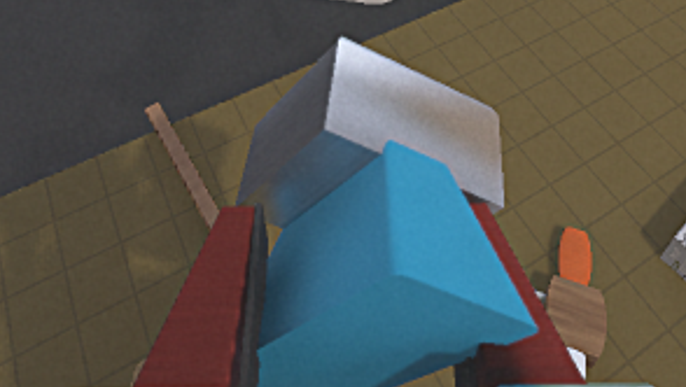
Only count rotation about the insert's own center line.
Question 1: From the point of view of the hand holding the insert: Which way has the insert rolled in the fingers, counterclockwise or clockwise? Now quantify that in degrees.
Clockwise, 30°
